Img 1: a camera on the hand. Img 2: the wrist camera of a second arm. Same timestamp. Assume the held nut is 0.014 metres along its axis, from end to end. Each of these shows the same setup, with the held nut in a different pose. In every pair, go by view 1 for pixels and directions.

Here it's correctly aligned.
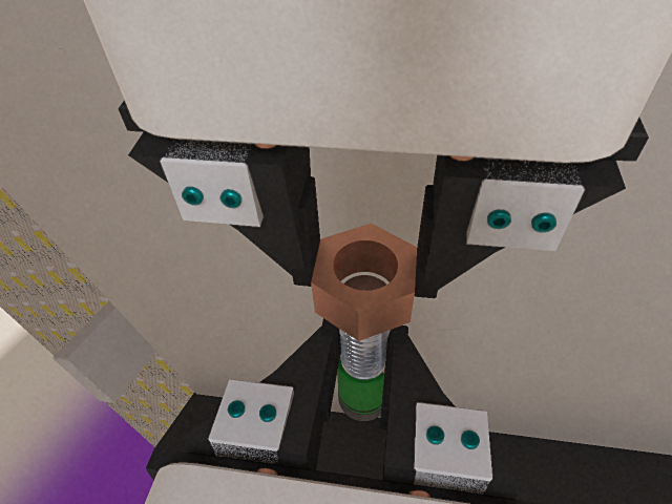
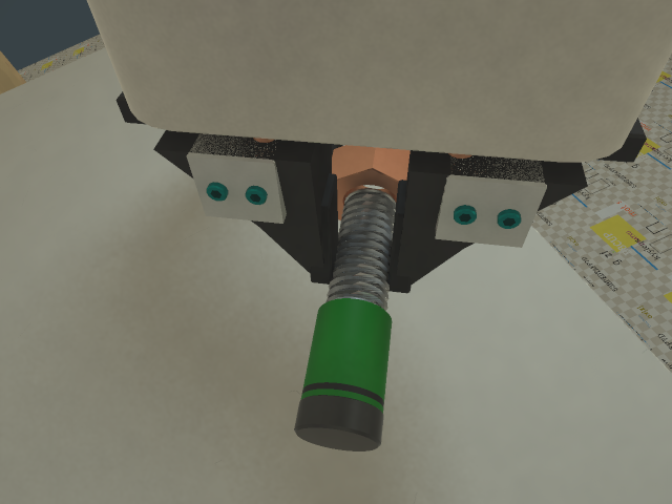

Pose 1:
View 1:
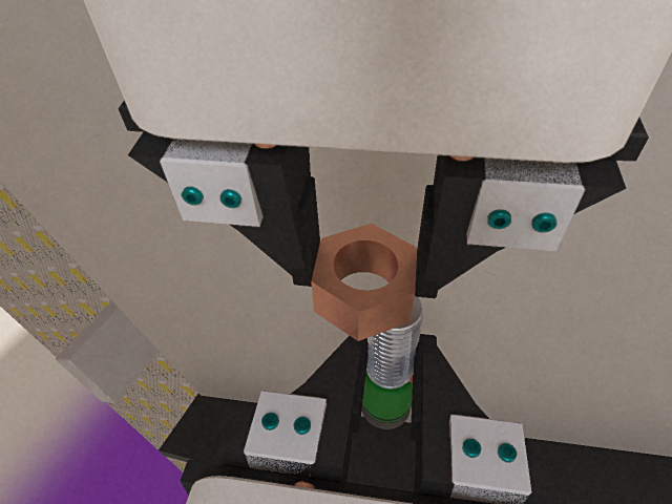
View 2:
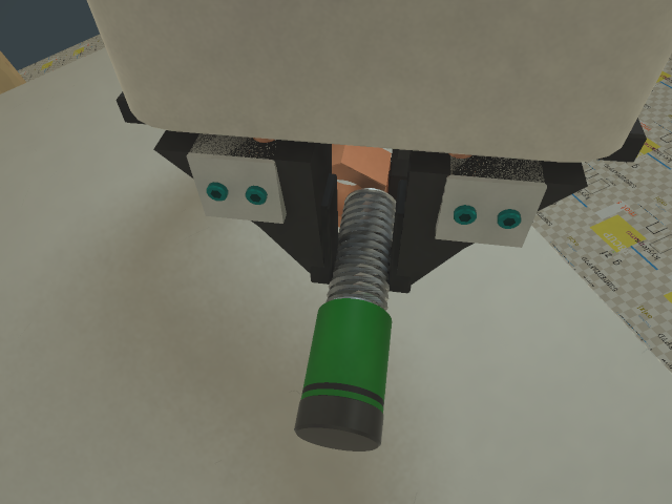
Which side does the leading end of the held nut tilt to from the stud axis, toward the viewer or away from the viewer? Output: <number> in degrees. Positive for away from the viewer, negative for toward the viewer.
-1
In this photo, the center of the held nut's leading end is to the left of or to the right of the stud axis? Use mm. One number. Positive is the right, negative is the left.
-9

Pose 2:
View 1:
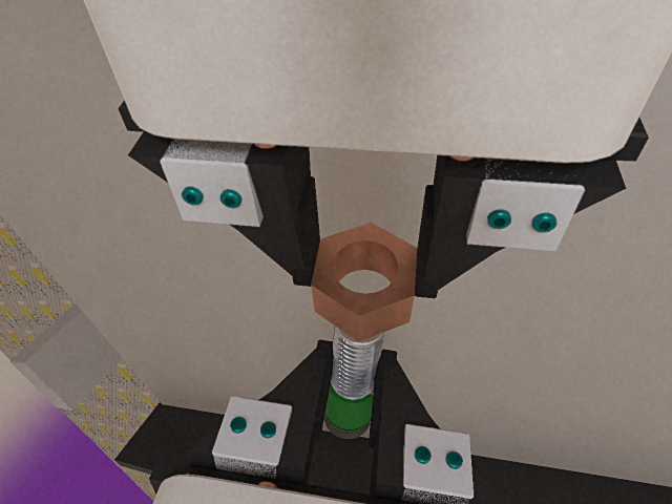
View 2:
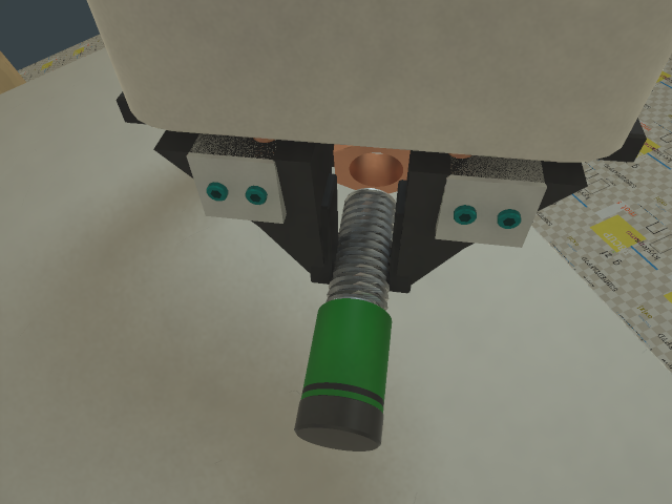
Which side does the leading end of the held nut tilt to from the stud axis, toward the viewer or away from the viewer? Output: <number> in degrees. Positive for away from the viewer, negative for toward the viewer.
+6
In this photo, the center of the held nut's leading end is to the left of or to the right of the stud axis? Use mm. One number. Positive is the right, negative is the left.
0
